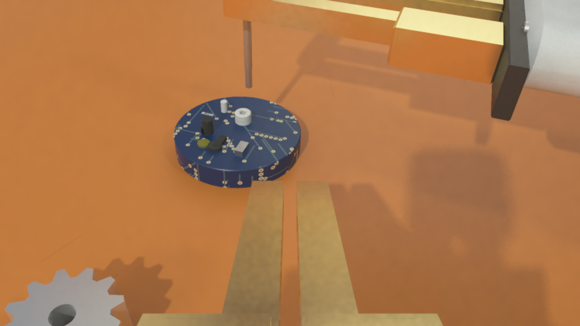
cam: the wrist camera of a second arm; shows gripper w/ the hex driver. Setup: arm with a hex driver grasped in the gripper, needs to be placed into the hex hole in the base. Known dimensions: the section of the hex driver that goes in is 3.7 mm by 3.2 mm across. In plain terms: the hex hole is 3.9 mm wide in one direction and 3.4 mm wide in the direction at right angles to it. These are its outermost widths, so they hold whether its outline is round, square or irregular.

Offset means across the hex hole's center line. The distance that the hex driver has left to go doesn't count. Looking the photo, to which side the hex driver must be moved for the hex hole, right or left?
Left
